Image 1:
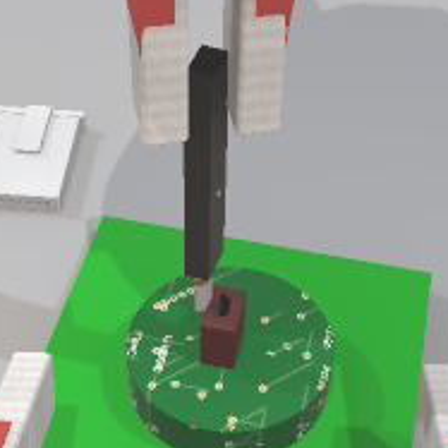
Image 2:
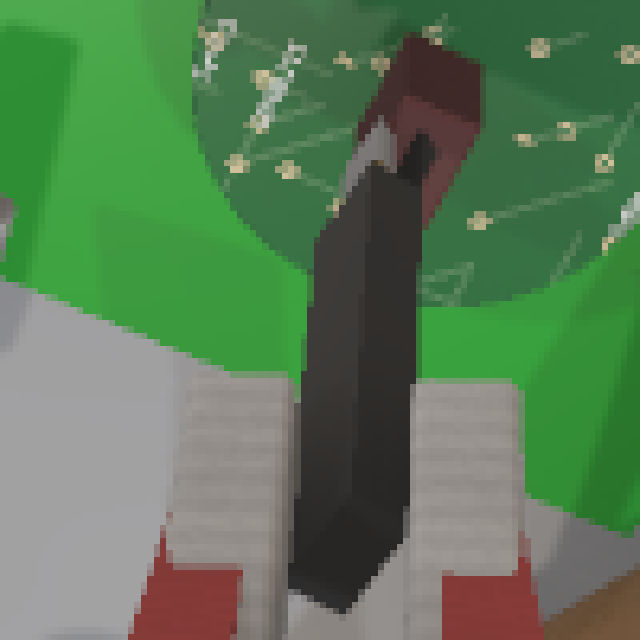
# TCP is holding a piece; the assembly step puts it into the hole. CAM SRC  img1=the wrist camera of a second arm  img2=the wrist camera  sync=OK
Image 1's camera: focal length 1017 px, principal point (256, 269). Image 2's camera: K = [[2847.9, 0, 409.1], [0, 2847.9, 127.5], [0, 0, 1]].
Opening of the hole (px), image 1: (223, 306)
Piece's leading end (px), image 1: (204, 302)
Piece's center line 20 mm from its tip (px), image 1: (205, 219)
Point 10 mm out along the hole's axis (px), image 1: (225, 266)
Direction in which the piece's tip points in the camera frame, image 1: [-0.04, 0.67, 0.74]
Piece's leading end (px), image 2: (372, 148)
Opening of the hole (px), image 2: (415, 165)
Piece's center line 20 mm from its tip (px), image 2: (363, 289)
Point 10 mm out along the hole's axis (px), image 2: (413, 233)
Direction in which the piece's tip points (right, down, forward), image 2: [0.02, -0.45, 0.89]
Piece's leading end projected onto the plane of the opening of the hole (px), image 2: (372, 147)
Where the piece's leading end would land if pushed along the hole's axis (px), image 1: (204, 302)
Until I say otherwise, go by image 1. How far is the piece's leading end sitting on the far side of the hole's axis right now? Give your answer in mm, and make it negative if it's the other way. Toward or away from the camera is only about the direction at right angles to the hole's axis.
1
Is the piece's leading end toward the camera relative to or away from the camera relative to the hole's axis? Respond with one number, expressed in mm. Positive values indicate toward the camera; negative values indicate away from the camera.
-1
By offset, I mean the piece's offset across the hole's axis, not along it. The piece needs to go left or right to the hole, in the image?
Right
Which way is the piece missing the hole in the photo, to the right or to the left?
It's missing it to the left.
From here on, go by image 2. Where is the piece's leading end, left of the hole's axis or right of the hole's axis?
Left
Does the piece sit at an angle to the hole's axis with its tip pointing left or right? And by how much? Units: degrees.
0.0 degrees
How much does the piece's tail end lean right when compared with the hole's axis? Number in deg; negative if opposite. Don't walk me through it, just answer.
0.0
